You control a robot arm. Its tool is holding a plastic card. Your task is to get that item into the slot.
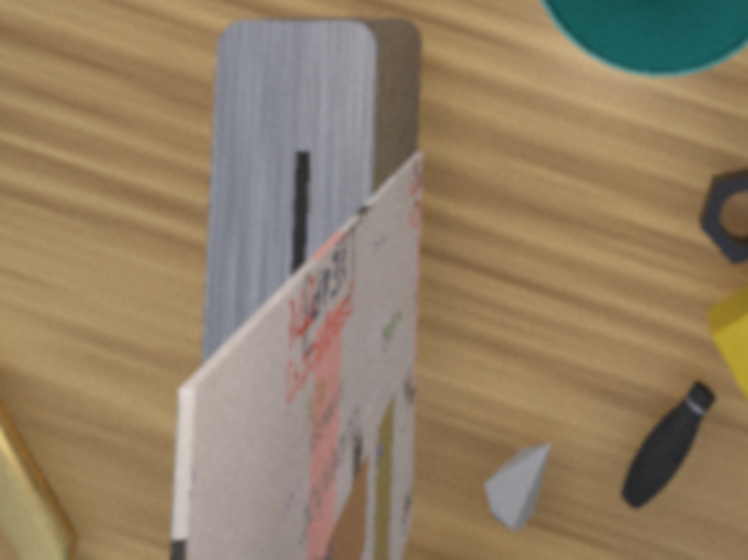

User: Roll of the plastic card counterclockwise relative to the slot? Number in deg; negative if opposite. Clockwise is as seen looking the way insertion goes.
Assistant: 0

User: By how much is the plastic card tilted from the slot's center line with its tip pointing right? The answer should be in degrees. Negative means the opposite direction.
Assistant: -5

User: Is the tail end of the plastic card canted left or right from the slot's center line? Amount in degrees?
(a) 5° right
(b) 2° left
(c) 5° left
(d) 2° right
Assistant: a

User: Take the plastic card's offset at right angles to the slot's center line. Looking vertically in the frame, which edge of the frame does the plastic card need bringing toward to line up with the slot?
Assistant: The bottom edge
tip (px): [414, 334]
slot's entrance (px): [297, 289]
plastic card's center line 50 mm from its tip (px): [327, 524]
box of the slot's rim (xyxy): [284, 151, 310, 431]
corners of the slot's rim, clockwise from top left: [295, 151], [310, 151], [299, 431], [284, 431]
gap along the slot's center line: 52 mm
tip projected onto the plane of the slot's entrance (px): [480, 243]
